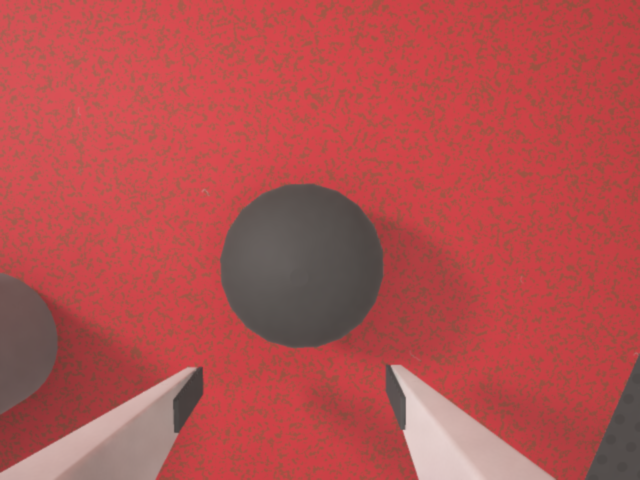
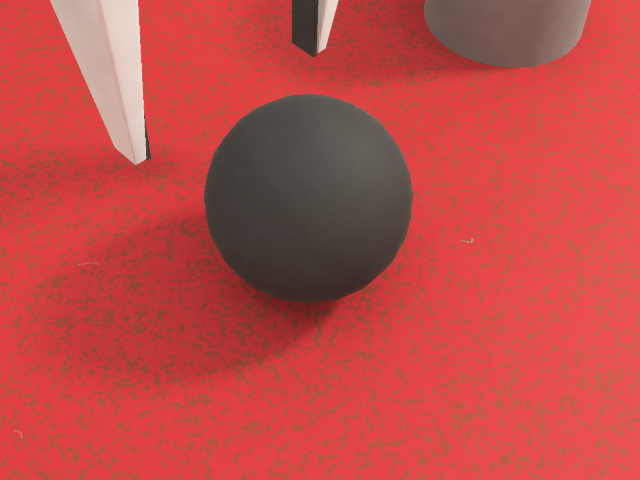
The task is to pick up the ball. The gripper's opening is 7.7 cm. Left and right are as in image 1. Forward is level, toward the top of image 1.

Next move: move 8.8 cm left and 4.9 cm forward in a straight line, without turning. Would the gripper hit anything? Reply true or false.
true
